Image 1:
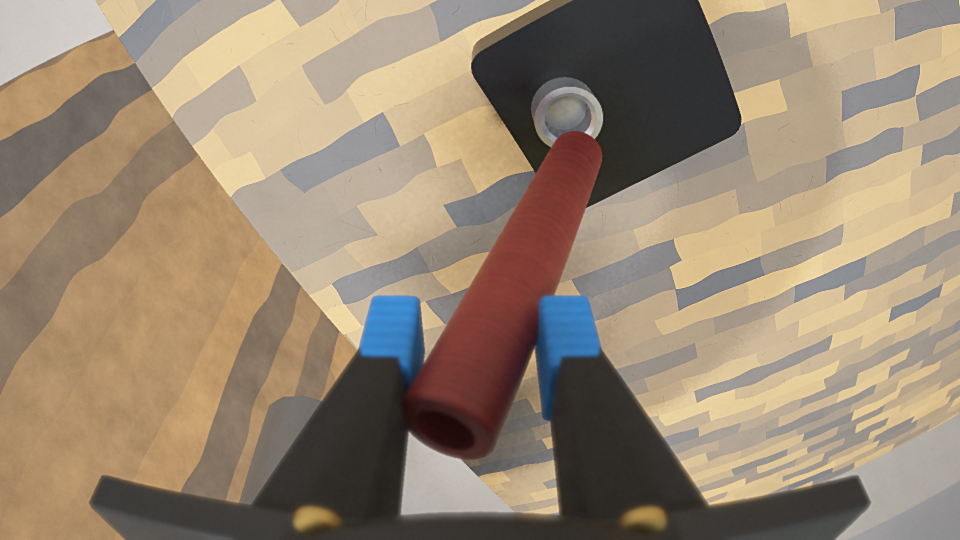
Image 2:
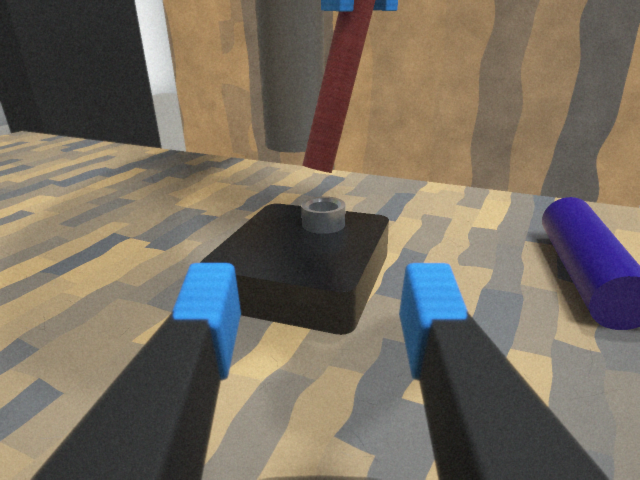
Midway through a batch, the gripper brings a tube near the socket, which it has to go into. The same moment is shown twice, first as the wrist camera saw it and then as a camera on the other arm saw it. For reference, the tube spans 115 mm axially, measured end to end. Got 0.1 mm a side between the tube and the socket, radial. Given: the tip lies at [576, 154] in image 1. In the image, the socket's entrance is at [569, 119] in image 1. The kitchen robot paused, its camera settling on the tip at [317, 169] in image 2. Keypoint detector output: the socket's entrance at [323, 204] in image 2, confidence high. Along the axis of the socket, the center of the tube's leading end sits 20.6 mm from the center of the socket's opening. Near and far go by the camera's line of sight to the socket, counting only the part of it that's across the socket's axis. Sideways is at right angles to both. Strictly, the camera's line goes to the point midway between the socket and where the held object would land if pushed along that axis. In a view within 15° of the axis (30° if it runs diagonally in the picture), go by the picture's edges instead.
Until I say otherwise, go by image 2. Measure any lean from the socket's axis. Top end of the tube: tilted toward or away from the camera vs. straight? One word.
away
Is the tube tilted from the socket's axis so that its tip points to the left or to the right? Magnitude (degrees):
left, 15 deg
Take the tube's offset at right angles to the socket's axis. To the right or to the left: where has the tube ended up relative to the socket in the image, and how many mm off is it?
To the left, 3.2 mm
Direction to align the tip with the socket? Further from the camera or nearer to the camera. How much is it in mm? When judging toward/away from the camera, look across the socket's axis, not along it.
nearer, 4.1 mm
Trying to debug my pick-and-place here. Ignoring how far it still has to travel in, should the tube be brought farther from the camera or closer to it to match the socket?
Closer
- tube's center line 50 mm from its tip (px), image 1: [541, 230]
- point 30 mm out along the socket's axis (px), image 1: [583, 152]
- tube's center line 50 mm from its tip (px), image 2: [338, 81]
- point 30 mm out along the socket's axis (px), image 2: [322, 155]
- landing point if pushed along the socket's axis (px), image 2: [317, 201]
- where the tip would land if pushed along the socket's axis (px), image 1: [567, 132]
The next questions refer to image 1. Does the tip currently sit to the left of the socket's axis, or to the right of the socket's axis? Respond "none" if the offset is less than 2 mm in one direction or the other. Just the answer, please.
left
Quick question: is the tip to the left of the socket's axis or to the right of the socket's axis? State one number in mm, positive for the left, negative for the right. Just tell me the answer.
2.4
